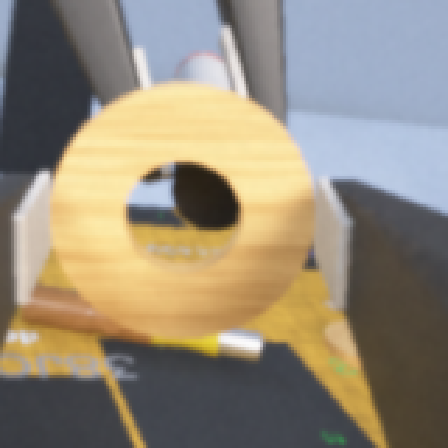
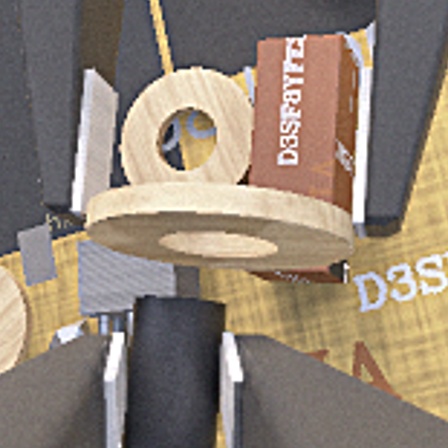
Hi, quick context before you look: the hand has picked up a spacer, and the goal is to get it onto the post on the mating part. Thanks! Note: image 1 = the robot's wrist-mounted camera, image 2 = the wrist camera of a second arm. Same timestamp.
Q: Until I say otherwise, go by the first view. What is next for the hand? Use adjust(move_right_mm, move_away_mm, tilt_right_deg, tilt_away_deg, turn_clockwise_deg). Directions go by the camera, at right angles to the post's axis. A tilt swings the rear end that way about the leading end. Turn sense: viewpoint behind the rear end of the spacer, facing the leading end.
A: adjust(6.8, -0.2, -1, -2, 0)
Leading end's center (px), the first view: [183, 208]
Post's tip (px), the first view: [213, 190]
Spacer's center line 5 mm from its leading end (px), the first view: [183, 216]
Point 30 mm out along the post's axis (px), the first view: [217, 234]
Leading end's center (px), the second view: [218, 245]
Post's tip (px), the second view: [180, 301]
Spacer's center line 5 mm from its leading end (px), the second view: [220, 221]
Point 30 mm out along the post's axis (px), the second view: [192, 157]
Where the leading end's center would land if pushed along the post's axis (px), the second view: [213, 303]
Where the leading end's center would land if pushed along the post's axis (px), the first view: [183, 192]
